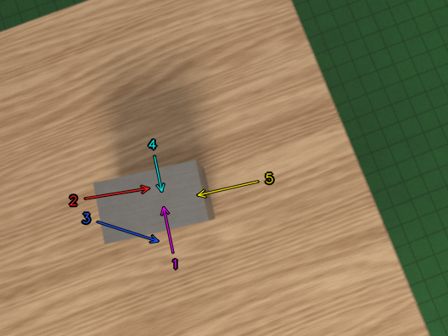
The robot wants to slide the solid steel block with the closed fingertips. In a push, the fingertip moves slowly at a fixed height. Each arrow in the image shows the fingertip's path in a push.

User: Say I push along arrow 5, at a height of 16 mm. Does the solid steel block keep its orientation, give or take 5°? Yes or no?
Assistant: Yes

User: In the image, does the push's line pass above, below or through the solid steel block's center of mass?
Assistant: Through it

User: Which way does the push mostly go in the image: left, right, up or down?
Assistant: left
